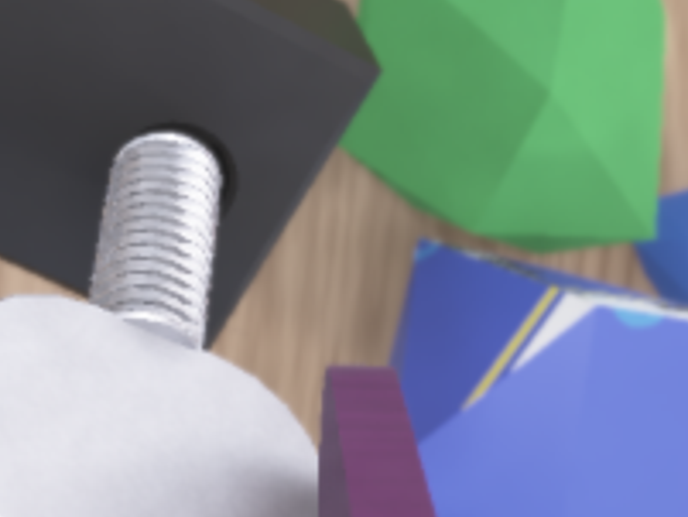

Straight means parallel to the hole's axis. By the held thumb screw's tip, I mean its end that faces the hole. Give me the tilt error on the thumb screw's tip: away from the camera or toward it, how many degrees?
Toward the camera, 19°
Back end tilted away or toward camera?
away
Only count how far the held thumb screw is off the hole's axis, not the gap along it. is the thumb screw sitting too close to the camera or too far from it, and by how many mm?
too close to the camera, 2 mm
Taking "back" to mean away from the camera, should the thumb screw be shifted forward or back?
back
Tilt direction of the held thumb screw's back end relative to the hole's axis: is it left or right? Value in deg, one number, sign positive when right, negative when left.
-9
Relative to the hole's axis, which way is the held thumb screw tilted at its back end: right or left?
Left
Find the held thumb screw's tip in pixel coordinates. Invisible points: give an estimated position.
(166, 171)
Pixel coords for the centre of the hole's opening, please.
(173, 182)
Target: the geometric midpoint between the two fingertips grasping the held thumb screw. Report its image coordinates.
(128, 422)
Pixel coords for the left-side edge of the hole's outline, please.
(117, 187)
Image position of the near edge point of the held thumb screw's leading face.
(159, 131)
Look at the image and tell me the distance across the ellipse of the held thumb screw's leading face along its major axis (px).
106 px
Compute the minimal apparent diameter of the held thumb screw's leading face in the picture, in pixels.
78 px
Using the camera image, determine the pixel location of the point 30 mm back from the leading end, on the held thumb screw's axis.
(130, 434)
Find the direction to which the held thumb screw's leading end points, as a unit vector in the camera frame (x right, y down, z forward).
[0.07, -0.75, 0.66]
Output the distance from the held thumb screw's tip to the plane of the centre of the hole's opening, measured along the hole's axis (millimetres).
2 mm
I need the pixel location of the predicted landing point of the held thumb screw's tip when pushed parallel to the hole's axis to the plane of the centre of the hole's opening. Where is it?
(165, 164)
